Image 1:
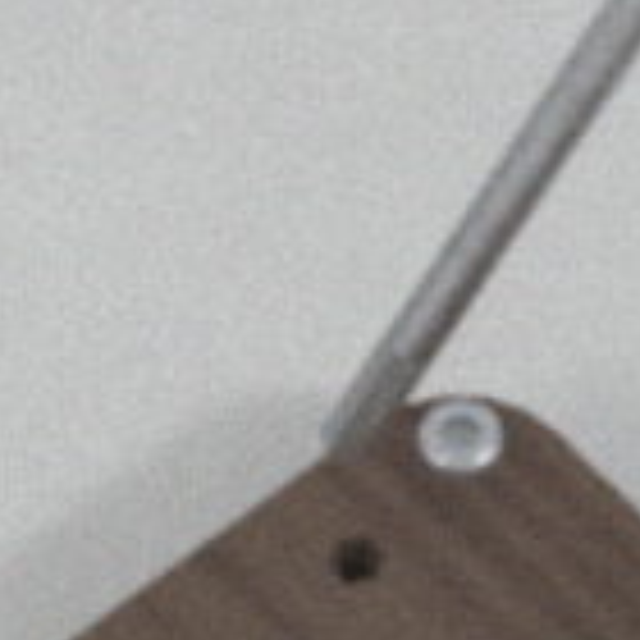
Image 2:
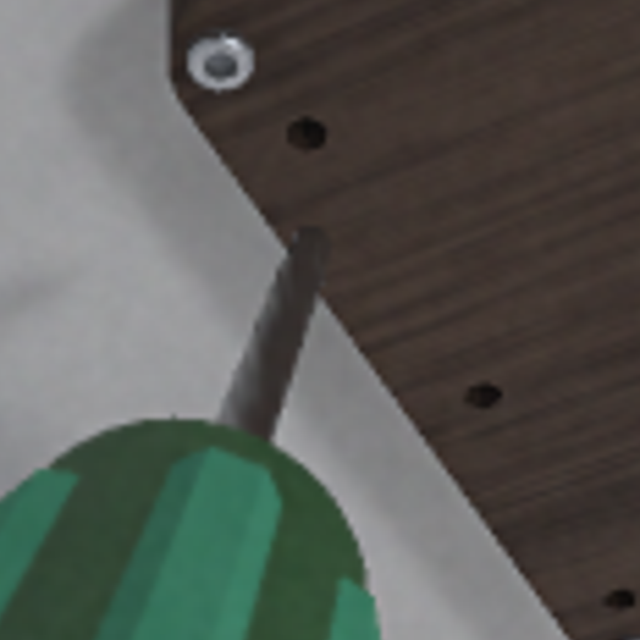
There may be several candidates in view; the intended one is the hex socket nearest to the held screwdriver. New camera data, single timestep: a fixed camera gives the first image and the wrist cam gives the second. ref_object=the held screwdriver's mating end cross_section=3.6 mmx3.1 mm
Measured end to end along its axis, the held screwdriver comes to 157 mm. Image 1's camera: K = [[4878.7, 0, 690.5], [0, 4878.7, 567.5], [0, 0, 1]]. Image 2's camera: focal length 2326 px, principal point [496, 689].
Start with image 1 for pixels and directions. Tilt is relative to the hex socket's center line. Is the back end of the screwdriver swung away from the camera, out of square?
Yes
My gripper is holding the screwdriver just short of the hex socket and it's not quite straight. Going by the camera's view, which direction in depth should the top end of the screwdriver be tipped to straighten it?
Toward the camera
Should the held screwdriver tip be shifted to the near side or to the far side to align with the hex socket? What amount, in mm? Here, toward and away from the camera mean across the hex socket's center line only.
near side, 0.1 mm
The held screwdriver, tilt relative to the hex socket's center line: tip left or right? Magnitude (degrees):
left, 31.1°
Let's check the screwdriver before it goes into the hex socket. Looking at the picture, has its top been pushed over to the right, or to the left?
Right
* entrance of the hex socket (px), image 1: [356, 559]
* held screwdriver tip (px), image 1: [341, 447]
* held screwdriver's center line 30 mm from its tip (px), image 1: [562, 118]
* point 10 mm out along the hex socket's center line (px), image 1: [345, 477]
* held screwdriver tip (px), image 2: [311, 245]
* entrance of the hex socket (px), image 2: [306, 134]
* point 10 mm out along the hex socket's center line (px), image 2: [310, 216]
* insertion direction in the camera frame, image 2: [-0.08, -0.81, 0.58]
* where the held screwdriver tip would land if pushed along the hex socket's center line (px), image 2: [306, 134]
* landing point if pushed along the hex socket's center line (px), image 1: [356, 559]
